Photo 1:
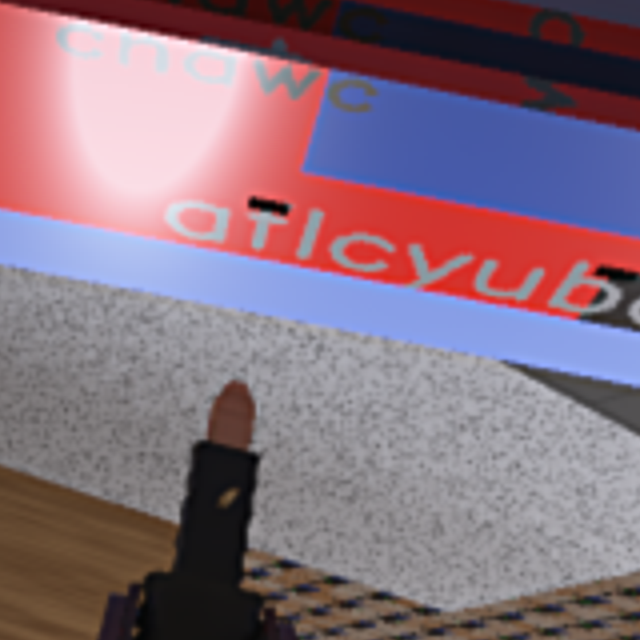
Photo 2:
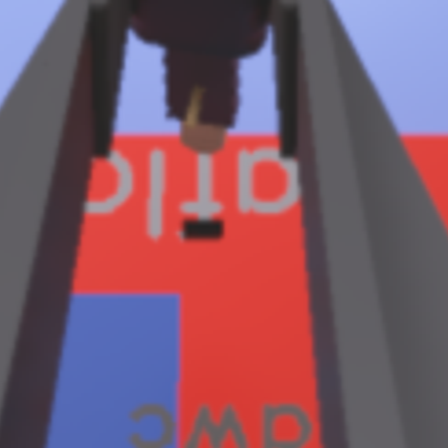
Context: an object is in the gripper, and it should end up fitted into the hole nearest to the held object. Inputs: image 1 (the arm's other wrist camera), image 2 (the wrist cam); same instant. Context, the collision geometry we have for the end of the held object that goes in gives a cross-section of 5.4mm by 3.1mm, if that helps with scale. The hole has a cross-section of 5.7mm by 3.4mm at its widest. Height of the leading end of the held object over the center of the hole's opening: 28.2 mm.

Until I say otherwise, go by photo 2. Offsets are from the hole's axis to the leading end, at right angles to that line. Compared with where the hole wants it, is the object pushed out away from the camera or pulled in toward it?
Pulled in

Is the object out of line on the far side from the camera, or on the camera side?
On the camera side, 4.9 mm.

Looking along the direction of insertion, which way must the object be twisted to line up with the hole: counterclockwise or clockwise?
counterclockwise

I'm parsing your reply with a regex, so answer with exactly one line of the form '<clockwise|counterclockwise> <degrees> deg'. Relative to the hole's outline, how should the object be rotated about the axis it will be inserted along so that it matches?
counterclockwise 10.3 deg

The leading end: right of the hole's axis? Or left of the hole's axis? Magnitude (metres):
right, 0.0003 m

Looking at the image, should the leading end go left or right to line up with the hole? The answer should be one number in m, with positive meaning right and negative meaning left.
-0.0003

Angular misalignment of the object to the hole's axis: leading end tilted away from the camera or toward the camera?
away

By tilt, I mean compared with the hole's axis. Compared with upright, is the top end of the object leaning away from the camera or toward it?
toward
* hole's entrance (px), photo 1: [268, 206]
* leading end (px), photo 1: [237, 382]
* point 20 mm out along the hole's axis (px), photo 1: [246, 340]
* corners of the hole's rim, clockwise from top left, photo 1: [249, 195], [291, 203], [287, 216], [246, 208]
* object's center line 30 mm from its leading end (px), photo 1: [201, 606]
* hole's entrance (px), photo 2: [202, 228]
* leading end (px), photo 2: [203, 149]
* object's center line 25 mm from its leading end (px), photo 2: [201, 34]
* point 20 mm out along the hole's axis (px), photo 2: [201, 150]
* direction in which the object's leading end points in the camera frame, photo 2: [0.00, 0.63, 0.78]
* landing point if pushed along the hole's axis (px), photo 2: [205, 261]
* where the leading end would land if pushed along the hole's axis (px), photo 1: [270, 186]

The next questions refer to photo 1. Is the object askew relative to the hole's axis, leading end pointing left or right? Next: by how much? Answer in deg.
left, 0.3 degrees
